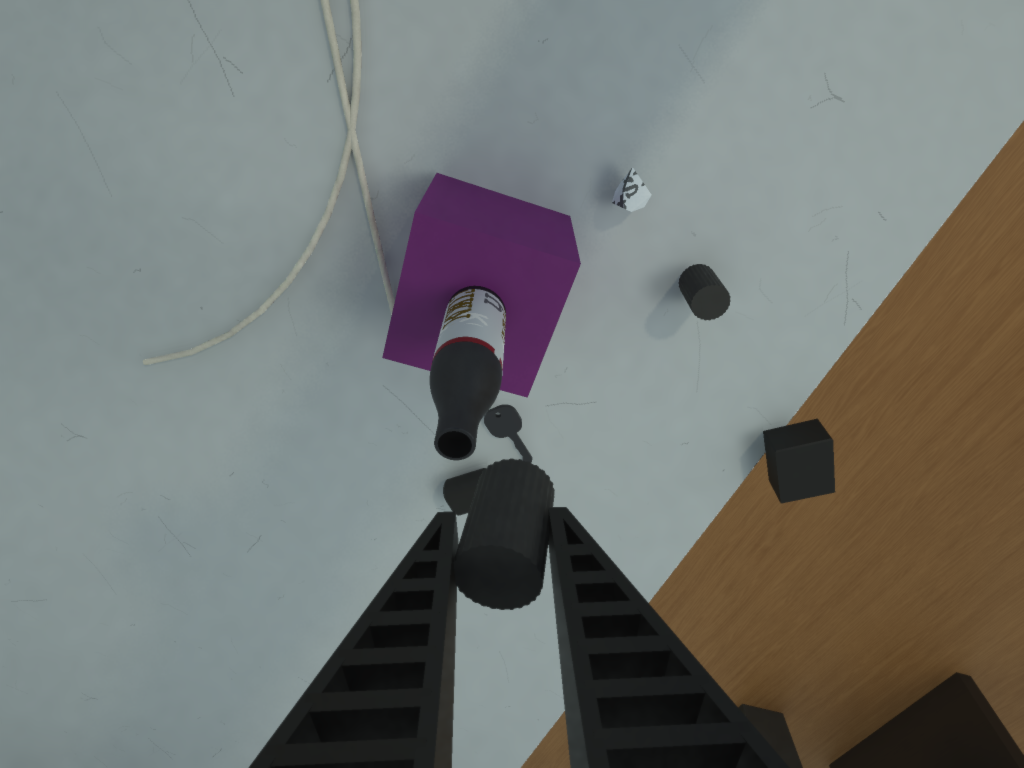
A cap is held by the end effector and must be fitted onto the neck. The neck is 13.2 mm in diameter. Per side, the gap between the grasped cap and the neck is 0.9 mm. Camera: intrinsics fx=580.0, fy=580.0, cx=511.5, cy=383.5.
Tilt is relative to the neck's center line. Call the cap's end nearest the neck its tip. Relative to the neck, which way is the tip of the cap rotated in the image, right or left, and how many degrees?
Right, 8 degrees

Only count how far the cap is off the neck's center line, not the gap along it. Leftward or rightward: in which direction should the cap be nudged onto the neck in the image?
Leftward

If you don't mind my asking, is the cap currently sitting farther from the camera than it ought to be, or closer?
closer

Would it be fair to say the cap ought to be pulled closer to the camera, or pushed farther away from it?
pushed
